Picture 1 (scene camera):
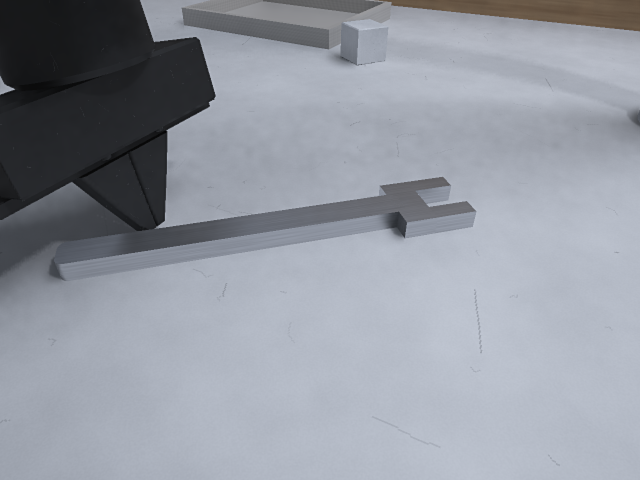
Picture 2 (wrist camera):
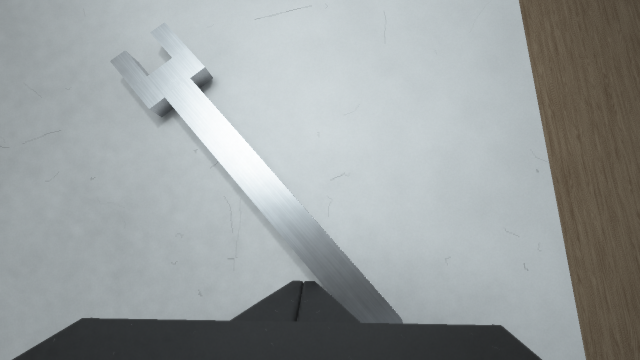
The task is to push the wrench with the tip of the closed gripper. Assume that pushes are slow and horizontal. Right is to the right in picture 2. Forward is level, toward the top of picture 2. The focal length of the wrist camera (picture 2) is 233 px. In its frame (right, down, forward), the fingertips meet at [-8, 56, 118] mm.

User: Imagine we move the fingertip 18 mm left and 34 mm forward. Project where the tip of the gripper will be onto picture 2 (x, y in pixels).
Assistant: [271, 222]

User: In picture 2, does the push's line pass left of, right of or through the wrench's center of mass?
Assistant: Through it

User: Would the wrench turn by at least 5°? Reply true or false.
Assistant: false

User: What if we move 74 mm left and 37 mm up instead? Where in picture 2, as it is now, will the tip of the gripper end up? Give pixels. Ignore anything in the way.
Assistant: [84, 320]
